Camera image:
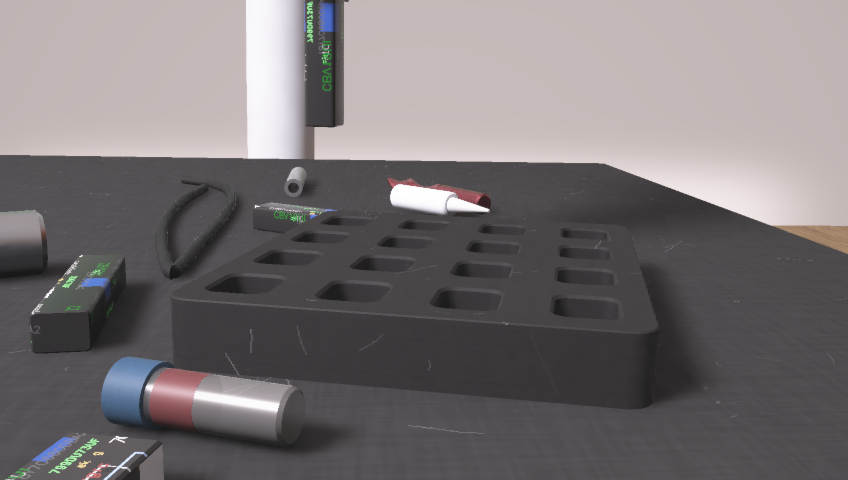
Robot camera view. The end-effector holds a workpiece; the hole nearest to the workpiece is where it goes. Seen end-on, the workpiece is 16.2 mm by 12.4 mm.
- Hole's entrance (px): (347, 220)
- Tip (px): (324, 125)
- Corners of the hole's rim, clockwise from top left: (319, 223), (334, 215), (374, 217), (361, 226)
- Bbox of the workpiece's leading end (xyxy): [305, 124, 343, 127]
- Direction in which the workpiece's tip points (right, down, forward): [-0.02, 0.98, 0.20]
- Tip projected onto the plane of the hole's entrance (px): (324, 219)
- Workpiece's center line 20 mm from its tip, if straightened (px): (324, 75)
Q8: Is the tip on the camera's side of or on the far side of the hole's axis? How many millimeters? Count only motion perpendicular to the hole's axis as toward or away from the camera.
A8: Hard to tell from this view: somewhere between 6.0 mm to the camera's side and 4.0 mm to the far side. A closer look or another angle would help.
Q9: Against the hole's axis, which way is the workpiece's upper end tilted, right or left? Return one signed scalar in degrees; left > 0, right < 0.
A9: 0.0
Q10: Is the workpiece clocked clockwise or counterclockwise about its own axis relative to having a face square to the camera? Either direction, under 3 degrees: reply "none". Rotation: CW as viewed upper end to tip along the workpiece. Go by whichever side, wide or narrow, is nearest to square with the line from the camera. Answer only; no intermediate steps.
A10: Clockwise
